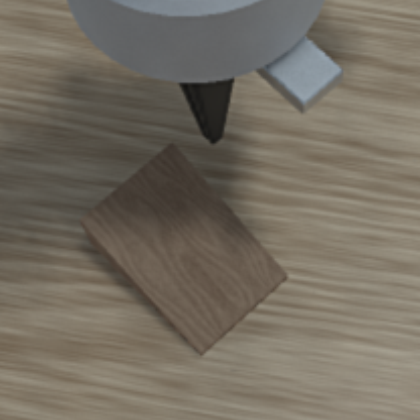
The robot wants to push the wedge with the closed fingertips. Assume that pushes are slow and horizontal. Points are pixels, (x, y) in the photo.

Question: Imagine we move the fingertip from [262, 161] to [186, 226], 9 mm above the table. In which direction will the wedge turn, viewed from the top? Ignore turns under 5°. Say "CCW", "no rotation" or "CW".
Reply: no rotation
